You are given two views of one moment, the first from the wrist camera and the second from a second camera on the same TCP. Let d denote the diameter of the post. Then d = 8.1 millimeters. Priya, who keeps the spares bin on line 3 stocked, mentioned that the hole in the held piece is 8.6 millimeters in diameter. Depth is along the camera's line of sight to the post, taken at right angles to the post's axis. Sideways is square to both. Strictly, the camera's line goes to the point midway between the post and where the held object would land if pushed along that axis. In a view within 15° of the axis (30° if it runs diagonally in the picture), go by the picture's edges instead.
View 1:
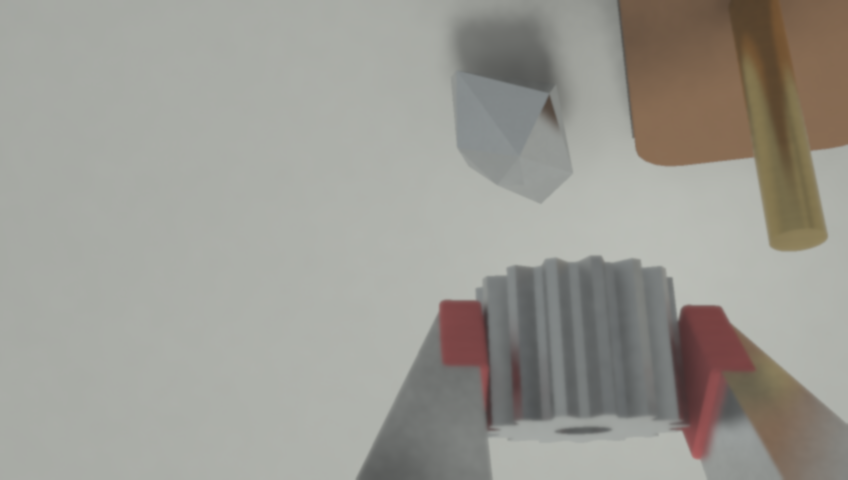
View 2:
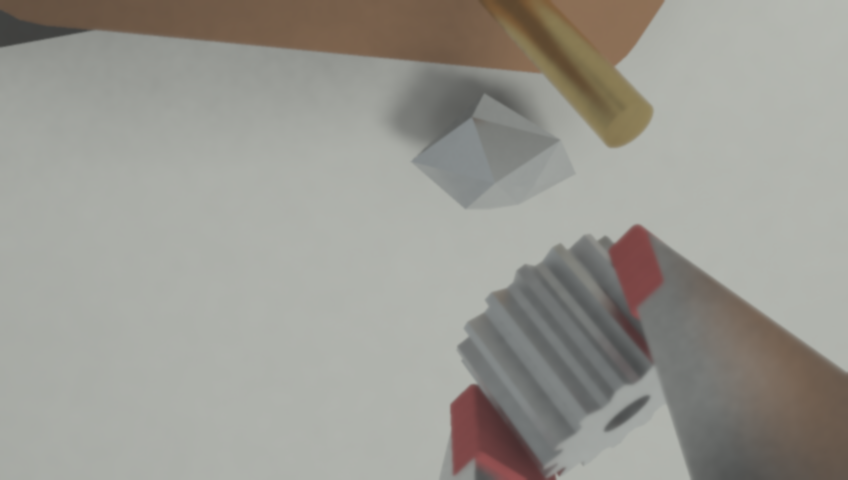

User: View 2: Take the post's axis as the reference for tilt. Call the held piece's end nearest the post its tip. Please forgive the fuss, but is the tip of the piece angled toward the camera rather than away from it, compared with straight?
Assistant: Yes

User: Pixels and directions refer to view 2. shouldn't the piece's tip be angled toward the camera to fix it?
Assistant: no

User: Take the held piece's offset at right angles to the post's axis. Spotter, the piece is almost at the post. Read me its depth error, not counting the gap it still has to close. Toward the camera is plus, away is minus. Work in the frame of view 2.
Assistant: -20.7 mm

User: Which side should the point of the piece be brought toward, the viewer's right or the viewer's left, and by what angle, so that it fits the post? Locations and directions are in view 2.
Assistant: The viewer's right, 3°

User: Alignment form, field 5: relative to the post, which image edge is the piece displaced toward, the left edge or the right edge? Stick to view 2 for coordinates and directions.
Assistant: Left edge

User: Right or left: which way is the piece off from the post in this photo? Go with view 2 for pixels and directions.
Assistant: It's off to the left.

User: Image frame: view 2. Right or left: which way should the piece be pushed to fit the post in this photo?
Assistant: It should be pushed to the right.
